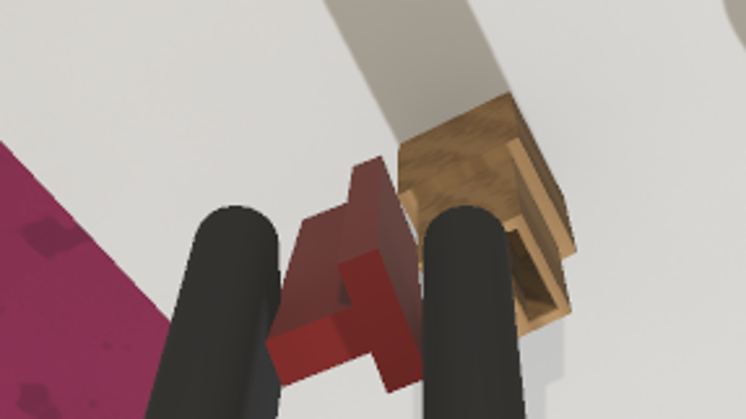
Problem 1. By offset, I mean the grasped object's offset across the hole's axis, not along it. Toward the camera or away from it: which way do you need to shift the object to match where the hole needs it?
Away

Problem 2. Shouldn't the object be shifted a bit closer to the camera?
No

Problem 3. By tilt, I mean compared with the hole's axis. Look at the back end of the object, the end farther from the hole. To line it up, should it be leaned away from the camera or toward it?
Away

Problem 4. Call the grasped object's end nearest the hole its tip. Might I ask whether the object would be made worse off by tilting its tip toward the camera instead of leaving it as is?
No

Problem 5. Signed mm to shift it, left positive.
-17 mm

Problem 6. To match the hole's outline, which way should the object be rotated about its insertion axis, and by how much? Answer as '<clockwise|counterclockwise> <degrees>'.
counterclockwise 5.4

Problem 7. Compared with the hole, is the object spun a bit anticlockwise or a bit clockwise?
clockwise

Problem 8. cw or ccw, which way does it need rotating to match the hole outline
ccw
